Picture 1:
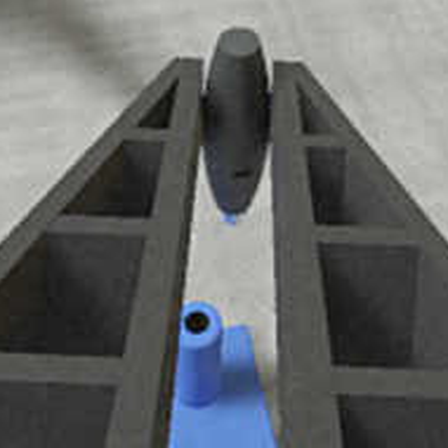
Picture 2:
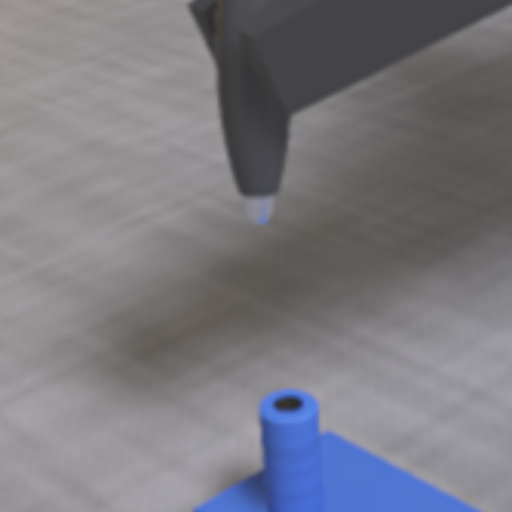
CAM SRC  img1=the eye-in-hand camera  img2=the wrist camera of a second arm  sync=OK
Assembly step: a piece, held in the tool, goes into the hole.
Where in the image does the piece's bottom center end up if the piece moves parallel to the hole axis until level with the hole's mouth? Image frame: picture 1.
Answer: (231, 326)
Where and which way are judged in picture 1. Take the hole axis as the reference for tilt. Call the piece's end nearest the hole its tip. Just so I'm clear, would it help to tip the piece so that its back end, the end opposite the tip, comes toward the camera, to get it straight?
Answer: No
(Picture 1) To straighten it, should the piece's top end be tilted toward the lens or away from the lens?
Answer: Away from the lens, 2 degrees.
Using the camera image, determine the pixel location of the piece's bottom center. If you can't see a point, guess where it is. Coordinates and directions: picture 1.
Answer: (232, 219)
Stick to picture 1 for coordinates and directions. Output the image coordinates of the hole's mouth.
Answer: (196, 322)
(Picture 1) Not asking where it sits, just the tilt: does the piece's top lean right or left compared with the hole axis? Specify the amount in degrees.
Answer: right, 1 degree
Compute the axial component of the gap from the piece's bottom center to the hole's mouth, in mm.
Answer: 26.8 mm
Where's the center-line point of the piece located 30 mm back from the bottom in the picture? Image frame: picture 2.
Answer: (250, 8)
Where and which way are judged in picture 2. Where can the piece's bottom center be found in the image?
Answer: (260, 221)
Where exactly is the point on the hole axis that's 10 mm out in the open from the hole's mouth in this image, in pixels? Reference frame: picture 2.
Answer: (284, 344)
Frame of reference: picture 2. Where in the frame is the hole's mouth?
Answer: (288, 404)
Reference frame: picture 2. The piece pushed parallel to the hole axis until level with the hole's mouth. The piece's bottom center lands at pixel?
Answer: (272, 384)
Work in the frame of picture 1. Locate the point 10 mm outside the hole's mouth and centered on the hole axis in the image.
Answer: (196, 284)
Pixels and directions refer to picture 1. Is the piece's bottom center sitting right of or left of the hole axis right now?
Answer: right
